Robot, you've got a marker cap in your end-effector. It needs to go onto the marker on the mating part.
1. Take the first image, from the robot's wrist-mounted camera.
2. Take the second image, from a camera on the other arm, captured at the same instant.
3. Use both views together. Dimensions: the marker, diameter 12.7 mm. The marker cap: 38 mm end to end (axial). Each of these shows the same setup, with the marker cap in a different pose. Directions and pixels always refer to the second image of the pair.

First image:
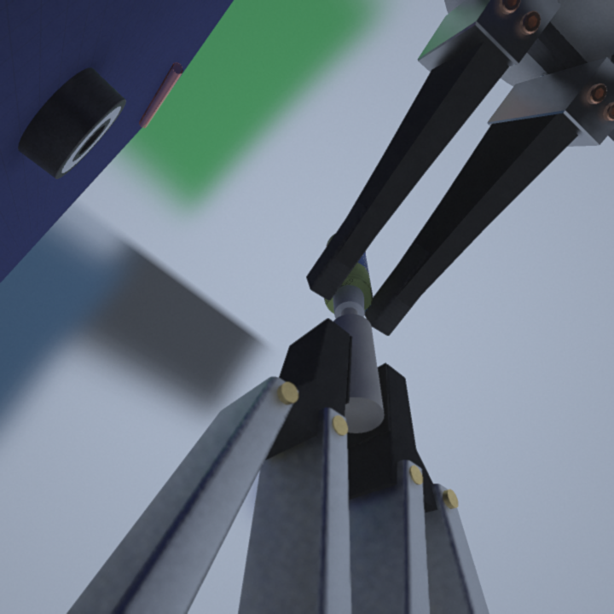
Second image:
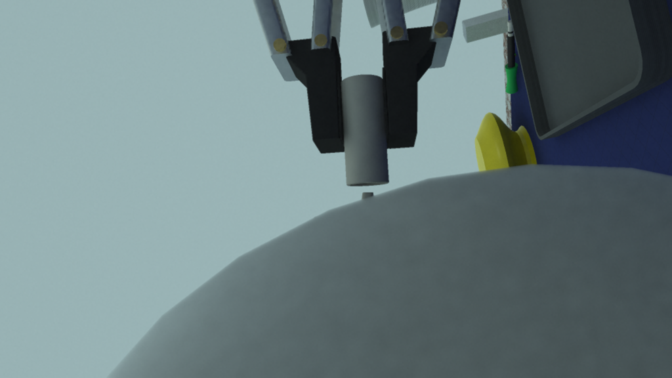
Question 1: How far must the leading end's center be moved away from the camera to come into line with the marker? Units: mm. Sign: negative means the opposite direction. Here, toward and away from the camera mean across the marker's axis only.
0.0

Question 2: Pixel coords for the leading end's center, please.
[367, 184]

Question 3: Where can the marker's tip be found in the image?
[367, 192]

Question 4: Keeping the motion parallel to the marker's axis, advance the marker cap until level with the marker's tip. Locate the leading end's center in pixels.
[367, 192]

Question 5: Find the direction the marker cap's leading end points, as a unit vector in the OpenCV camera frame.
[0.05, 1.00, -0.07]

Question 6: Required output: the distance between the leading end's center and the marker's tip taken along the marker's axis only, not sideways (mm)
2.9 mm

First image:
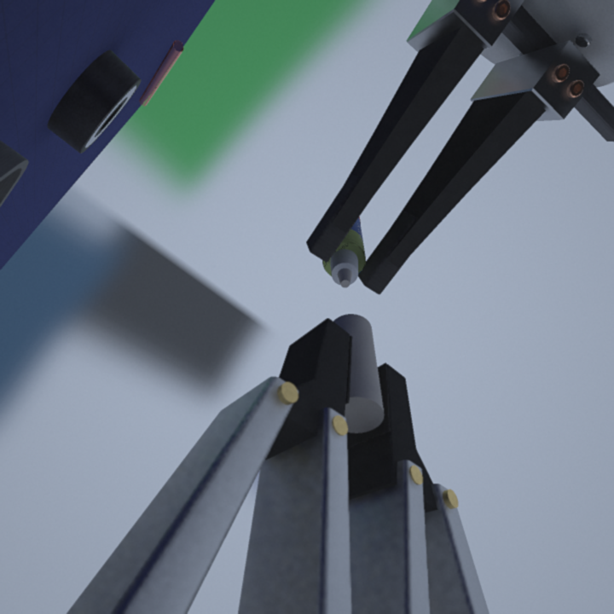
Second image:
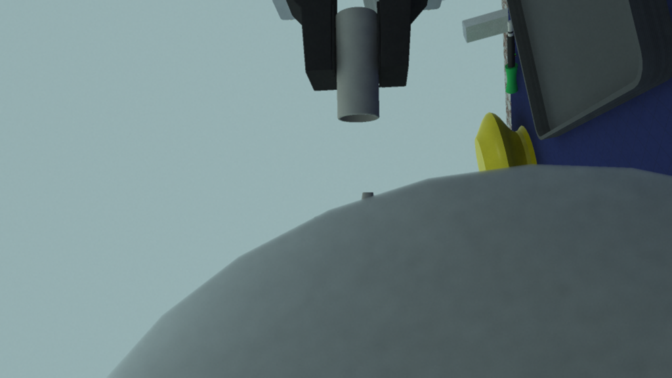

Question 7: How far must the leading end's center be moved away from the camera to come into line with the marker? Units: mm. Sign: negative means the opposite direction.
-1.5

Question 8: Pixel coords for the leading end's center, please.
[358, 118]

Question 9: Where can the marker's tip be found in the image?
[367, 192]

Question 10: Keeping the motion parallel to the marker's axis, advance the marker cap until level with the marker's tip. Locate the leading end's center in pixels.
[359, 192]

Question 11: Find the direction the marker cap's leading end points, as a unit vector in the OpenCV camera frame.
[0.02, 1.00, -0.03]

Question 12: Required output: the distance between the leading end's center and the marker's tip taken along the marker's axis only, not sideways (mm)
27.1 mm

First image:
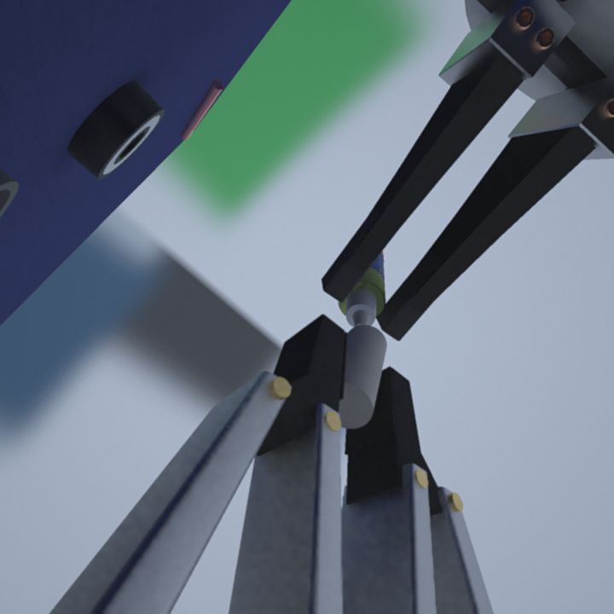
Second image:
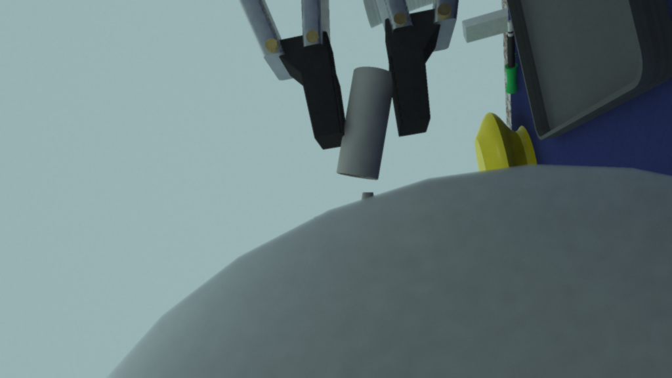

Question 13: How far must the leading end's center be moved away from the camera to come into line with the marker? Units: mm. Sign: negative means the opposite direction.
-0.6

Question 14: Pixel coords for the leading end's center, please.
[357, 176]

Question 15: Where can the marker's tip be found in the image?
[367, 192]

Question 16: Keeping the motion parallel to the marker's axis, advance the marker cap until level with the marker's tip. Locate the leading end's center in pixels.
[357, 192]

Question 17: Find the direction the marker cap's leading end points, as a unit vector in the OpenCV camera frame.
[-0.17, 0.99, -0.02]

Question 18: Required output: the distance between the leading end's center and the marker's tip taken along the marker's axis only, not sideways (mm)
5.8 mm
